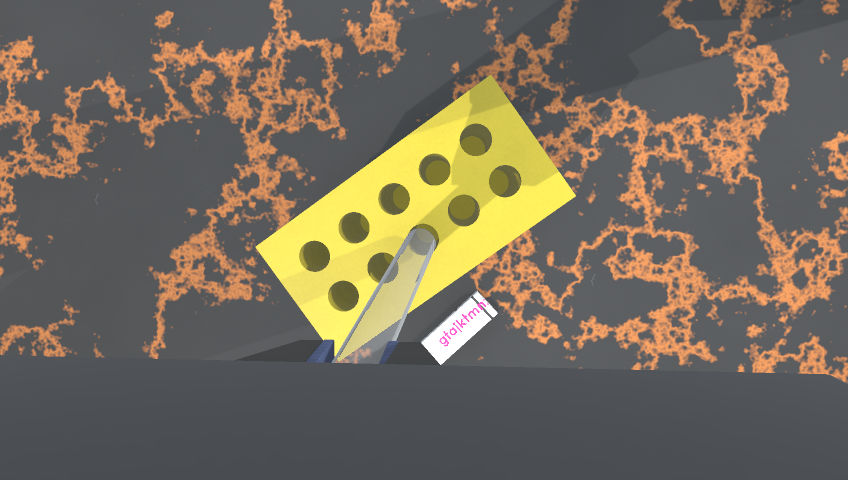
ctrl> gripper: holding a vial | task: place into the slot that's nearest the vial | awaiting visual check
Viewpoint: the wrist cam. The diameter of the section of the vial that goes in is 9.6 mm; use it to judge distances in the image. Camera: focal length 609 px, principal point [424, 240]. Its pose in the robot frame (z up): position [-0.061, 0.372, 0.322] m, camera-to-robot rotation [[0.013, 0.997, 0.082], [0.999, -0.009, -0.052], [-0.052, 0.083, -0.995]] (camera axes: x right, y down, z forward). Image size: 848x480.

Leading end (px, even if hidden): [420, 242]
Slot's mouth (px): [423, 239]
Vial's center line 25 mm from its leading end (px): [407, 269]
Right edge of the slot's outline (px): [438, 239]
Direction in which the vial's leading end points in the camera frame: [0.15, -0.30, 0.94]
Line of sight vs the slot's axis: 6°
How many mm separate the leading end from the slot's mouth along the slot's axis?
Unclear from nearly end-on: about 0 to 15 mm. A side view would help.
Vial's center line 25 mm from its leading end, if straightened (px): [415, 249]
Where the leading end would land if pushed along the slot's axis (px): [421, 241]
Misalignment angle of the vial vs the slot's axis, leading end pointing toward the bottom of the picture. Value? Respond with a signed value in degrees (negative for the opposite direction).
-13
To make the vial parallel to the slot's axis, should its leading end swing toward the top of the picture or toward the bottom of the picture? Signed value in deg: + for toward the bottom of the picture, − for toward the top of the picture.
13
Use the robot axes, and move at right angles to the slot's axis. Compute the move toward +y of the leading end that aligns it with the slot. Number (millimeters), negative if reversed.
0
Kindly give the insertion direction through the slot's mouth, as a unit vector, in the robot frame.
[0.00, 0.00, -1.00]
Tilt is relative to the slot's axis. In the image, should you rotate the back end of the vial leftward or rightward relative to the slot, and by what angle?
Rightward, 6°
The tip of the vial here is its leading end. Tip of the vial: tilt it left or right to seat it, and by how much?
Left by 6°
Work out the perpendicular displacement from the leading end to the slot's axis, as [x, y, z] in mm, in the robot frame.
[-0.5, 0.5, 0.0]
